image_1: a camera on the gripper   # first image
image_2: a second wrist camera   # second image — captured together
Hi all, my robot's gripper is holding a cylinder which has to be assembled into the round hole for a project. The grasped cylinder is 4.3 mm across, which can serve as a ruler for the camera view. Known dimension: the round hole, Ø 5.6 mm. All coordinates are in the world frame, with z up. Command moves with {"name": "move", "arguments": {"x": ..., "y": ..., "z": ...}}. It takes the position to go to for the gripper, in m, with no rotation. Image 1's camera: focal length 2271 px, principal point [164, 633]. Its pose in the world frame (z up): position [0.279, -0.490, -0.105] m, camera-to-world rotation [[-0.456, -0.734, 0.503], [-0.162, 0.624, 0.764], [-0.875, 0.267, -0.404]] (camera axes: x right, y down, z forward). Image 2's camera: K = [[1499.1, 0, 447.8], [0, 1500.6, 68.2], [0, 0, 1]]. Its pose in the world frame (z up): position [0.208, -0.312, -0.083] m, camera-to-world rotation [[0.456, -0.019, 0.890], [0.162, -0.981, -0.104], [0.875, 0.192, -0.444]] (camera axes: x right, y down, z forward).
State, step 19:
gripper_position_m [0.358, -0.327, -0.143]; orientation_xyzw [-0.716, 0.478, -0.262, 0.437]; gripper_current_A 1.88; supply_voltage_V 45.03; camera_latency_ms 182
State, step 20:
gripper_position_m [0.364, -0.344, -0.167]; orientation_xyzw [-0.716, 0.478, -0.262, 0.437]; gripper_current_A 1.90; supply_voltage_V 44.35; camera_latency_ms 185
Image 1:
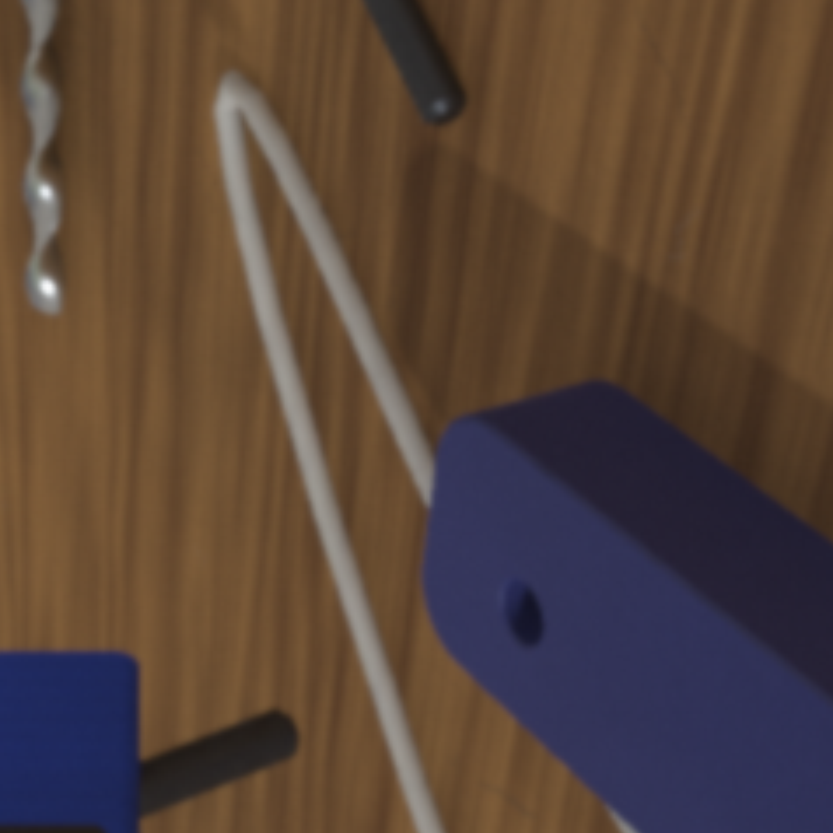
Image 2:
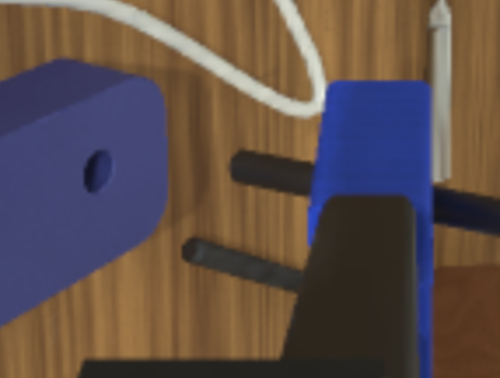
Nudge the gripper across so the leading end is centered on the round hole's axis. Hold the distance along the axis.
{"name": "move", "arguments": {"x": 0.364, "y": -0.350, "z": -0.167}}

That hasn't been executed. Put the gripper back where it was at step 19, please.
{"name": "move", "arguments": {"x": 0.358, "y": -0.327, "z": -0.143}}

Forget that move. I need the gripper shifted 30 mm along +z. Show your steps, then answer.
Now at [0.364, -0.344, -0.167]
Move by [0.000, 0.000, 0.030]
x: 0.364 + 0.000 = 0.364
y: -0.344 + 0.000 = -0.344
z: -0.167 + 0.030 = -0.137
Final answer: {"name": "move", "arguments": {"x": 0.364, "y": -0.344, "z": -0.137}}
